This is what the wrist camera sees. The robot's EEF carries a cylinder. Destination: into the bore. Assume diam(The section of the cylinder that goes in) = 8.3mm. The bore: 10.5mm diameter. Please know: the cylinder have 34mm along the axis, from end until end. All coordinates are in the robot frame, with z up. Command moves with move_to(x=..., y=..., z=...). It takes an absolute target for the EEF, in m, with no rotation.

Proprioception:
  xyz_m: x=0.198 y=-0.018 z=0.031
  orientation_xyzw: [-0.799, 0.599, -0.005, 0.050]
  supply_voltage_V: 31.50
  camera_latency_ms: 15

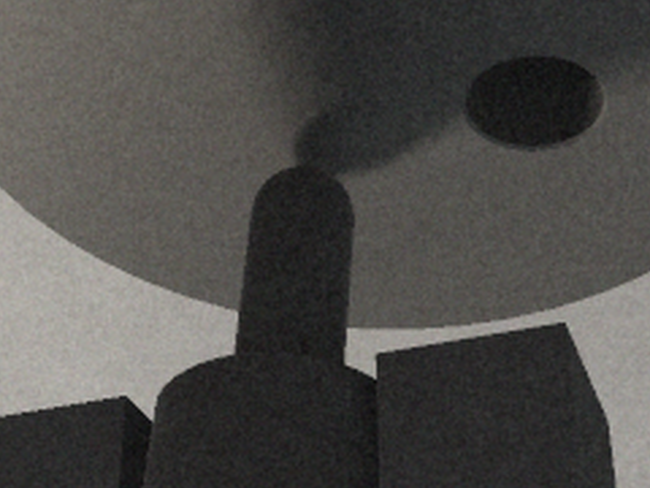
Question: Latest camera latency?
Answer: 15 ms
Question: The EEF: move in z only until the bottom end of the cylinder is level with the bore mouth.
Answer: move_to(x=0.198, y=-0.018, z=0.030)
